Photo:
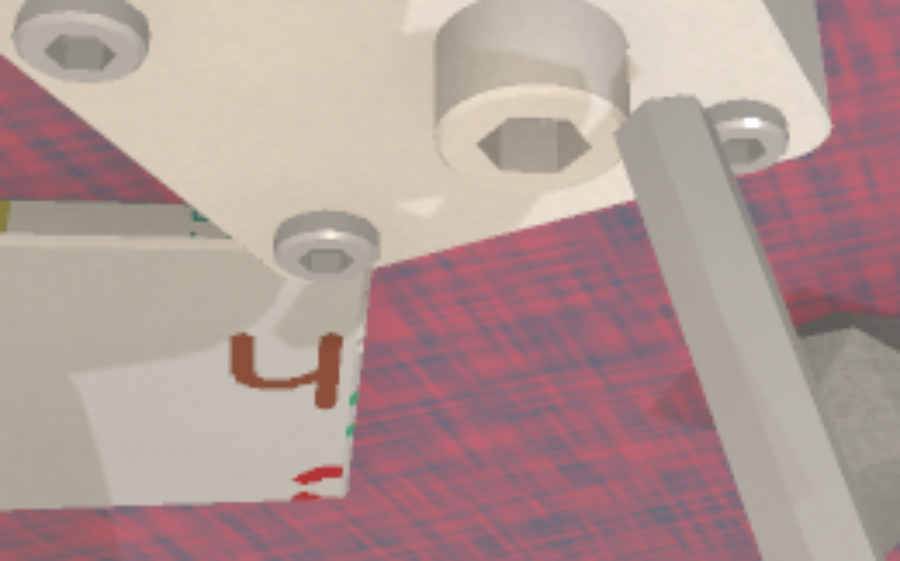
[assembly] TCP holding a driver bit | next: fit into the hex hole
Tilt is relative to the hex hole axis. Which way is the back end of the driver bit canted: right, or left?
It's canted right.
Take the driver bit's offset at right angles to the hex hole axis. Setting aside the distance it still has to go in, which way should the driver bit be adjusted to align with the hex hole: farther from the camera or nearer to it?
Farther
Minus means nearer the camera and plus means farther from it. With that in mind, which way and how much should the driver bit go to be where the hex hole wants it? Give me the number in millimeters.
+3 mm
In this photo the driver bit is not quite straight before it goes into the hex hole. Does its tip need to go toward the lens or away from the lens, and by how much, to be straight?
Toward the lens, 4.4°
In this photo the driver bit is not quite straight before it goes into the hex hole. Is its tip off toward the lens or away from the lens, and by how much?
Away from the lens, 4.4°
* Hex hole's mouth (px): (534, 145)
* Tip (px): (661, 122)
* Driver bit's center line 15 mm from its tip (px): (741, 336)
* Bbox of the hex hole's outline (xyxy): [478, 117, 589, 173]
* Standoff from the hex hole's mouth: 1 mm
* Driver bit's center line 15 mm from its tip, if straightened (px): (678, 358)
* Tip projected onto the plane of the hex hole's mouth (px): (661, 113)
